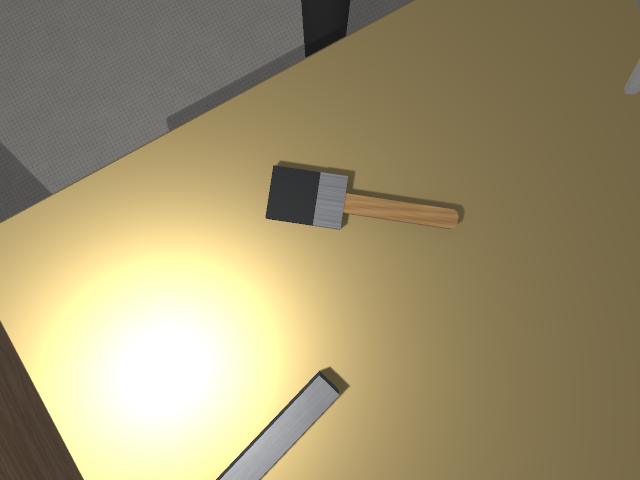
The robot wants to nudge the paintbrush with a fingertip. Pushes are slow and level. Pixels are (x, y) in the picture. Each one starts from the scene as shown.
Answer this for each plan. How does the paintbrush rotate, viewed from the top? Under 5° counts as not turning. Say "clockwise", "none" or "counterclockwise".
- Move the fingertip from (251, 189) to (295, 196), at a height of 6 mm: none
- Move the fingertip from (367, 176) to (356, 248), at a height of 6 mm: clockwise
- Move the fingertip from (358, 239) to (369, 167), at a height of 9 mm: counterclockwise
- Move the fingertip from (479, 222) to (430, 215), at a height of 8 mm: none
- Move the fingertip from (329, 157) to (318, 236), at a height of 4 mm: counterclockwise
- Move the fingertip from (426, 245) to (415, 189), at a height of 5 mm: counterclockwise
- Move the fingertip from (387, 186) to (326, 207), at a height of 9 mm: none
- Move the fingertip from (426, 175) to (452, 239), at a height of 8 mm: clockwise
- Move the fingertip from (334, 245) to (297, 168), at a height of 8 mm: clockwise
